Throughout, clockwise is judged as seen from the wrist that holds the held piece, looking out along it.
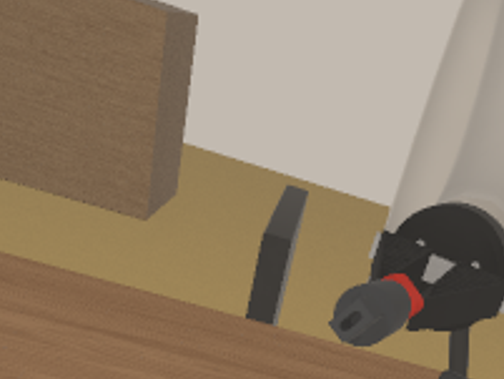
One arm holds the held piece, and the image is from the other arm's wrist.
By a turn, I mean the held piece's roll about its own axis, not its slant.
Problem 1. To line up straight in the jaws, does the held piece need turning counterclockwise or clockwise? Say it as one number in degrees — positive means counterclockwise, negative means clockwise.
-31
